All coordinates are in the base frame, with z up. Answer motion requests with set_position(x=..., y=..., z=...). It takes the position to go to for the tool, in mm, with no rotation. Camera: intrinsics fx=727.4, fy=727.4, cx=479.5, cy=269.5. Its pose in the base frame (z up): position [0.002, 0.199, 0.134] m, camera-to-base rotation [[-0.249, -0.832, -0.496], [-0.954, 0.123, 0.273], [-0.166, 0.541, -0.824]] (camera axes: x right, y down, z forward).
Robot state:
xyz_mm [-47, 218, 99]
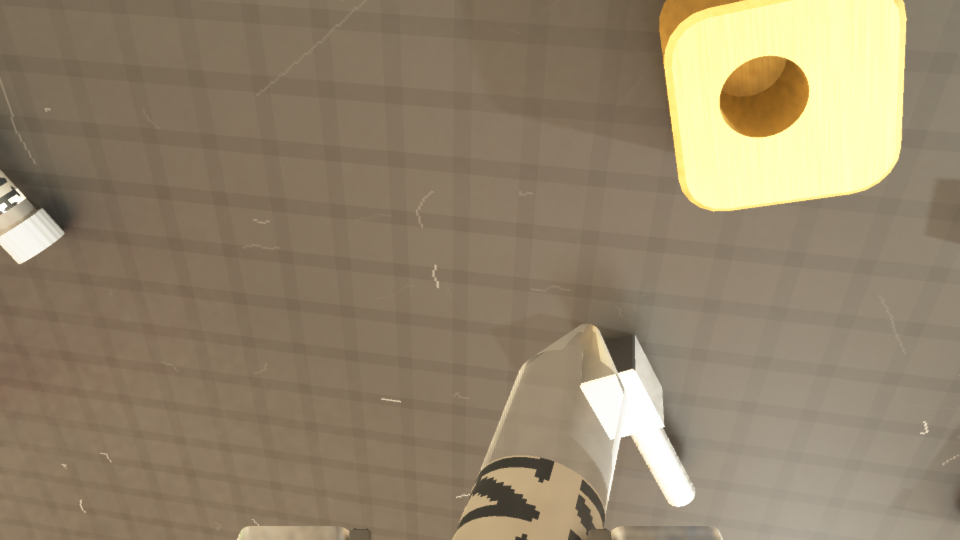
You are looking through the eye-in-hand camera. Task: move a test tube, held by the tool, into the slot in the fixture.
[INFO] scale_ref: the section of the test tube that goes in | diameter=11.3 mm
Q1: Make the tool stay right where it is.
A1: set_position(x=-47, y=218, z=99)
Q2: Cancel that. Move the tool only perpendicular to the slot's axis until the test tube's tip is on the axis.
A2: set_position(x=-49, y=190, z=99)
